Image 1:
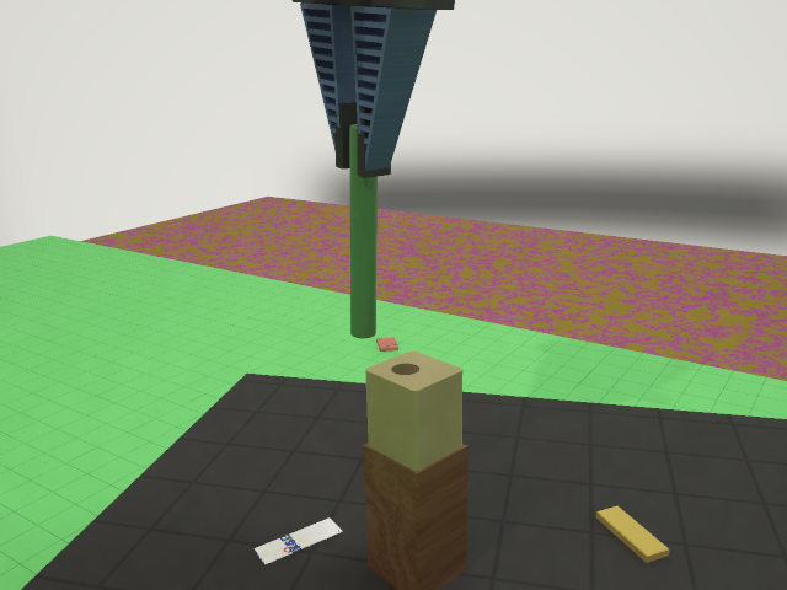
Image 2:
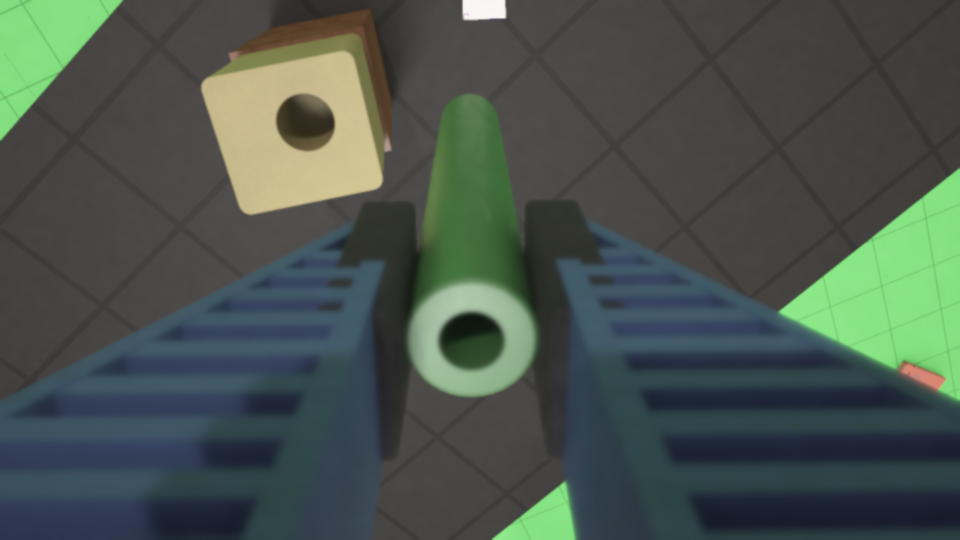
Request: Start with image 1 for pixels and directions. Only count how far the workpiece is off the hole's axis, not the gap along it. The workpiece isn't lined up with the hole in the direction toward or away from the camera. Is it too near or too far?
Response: Too far
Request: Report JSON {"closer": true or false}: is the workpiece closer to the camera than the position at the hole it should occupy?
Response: {"closer": false}
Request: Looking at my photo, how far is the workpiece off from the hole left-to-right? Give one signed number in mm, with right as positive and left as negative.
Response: -23.6 mm
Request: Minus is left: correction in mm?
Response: 23.6 mm
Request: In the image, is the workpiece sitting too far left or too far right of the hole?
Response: Left
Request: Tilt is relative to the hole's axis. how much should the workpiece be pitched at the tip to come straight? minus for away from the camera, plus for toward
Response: +4.6°
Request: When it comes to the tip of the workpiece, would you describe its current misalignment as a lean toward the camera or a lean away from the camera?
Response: Away
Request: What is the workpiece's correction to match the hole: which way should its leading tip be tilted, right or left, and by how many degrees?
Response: Right, 2.4 degrees
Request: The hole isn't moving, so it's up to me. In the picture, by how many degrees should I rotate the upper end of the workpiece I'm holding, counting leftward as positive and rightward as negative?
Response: 2.4°
